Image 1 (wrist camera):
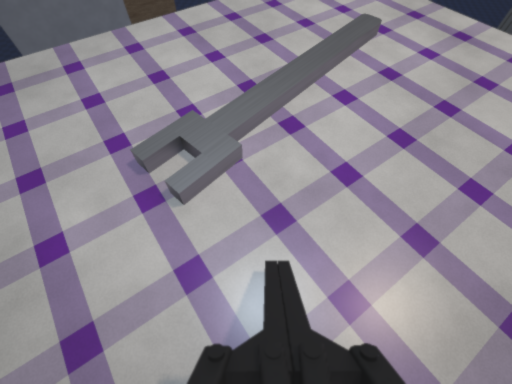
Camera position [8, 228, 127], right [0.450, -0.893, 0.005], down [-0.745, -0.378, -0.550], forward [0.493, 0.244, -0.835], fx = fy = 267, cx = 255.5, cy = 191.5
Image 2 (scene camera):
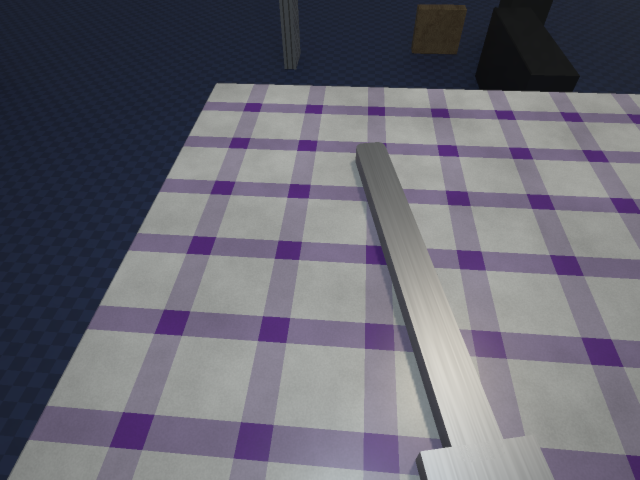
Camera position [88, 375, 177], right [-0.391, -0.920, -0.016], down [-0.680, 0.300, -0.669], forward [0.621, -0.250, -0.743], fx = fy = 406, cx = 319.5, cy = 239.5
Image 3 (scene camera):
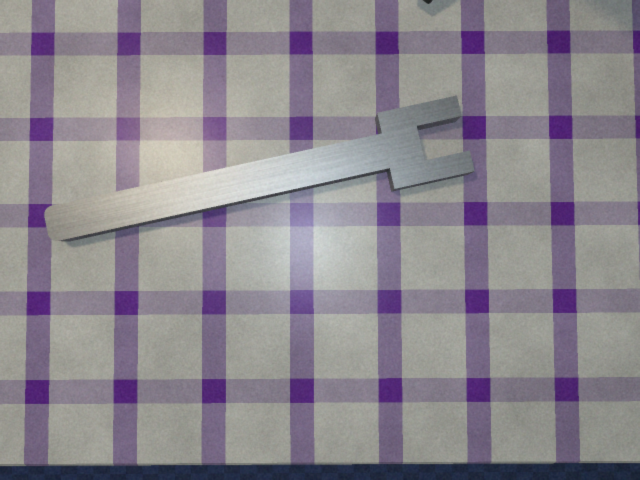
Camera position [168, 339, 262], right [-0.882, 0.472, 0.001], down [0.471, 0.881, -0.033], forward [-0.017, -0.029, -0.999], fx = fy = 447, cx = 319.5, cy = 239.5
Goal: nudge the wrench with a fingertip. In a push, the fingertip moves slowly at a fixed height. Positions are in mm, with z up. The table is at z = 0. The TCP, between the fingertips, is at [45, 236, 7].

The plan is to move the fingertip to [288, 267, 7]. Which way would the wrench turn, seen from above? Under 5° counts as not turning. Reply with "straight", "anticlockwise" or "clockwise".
anticlockwise
